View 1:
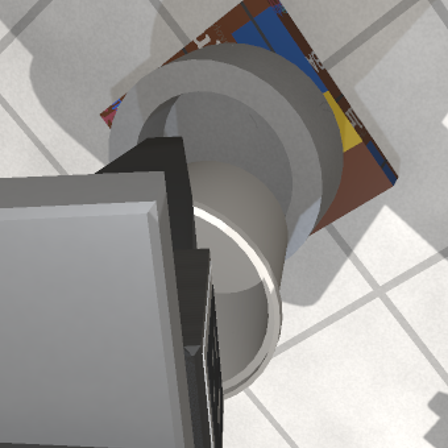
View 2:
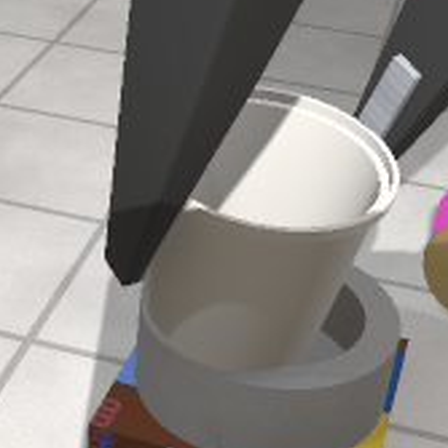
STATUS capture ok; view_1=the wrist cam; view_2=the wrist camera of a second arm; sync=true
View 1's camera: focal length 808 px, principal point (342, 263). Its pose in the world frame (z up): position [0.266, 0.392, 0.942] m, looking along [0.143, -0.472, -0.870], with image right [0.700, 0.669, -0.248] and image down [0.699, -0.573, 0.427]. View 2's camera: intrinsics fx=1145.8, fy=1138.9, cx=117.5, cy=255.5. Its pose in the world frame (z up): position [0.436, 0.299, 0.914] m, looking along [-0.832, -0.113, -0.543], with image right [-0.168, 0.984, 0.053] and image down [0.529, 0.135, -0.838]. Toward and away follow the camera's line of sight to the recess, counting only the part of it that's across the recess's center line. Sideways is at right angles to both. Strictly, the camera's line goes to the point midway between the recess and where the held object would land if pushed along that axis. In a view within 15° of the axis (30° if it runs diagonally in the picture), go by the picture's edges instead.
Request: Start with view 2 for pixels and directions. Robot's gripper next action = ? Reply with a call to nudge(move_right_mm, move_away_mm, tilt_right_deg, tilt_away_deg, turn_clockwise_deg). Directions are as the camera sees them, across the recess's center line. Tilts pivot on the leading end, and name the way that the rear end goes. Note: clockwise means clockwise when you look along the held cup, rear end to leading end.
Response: nudge(6.8, 8.9, -4, 5, 0)
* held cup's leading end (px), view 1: (216, 230)
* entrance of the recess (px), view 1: (212, 174)
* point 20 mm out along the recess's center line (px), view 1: (171, 209)
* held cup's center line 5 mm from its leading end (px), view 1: (209, 240)
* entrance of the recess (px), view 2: (269, 306)
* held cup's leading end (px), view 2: (230, 310)
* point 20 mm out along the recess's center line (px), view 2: (283, 214)
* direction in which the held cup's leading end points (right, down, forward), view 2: [-0.11, 0.78, 0.62]
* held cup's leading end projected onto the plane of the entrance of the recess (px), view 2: (228, 328)
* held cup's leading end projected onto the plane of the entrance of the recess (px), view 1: (223, 223)
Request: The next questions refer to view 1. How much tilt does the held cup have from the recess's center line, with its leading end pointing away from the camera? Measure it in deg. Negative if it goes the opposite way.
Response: +5
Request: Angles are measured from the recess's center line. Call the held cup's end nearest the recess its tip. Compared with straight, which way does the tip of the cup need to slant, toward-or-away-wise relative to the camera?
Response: Toward the camera
